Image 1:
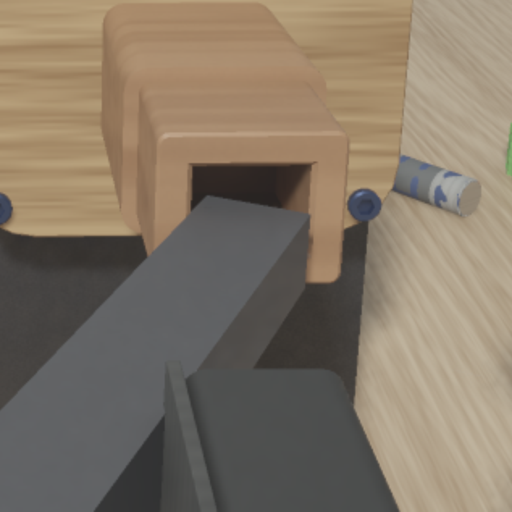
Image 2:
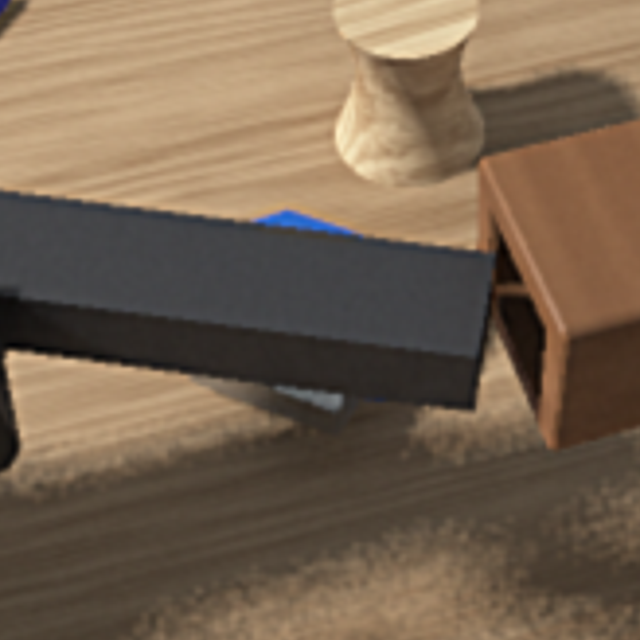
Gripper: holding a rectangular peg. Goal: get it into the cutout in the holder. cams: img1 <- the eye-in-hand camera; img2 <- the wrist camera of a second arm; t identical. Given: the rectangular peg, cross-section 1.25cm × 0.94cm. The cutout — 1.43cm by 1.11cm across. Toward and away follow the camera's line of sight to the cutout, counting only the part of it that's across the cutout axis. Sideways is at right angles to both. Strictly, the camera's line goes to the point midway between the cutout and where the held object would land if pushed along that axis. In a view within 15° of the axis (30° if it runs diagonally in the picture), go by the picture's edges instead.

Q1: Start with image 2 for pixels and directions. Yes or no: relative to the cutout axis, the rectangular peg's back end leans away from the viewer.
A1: yes
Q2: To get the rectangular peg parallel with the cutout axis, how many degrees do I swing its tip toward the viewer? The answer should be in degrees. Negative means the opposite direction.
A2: -16
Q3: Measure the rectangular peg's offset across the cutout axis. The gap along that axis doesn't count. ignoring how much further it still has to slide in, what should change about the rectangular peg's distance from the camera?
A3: make it closer
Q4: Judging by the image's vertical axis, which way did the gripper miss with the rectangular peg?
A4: Down
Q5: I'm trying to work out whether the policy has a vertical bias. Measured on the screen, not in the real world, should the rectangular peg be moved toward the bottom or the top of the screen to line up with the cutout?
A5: Top
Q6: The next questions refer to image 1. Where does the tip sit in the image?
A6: (255, 241)
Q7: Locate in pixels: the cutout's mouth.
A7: (250, 210)
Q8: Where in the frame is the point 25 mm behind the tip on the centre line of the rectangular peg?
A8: (186, 328)
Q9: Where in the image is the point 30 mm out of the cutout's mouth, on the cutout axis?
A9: (306, 329)
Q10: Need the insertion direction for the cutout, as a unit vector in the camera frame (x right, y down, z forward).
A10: [-0.01, -0.30, 0.96]
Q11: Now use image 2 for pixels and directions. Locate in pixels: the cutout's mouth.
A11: (515, 307)
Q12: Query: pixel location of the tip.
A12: (485, 332)
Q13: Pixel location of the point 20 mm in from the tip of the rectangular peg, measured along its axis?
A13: (281, 306)
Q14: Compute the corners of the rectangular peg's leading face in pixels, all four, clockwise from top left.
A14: (495, 252), (492, 310), (474, 413), (477, 357)
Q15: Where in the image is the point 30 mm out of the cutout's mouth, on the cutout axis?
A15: (206, 389)
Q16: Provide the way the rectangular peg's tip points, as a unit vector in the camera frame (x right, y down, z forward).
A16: [0.99, 0.13, -0.06]
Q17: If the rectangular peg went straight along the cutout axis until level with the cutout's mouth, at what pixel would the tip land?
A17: (514, 324)
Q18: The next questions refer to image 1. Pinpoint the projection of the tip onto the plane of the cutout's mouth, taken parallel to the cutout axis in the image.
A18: (250, 231)
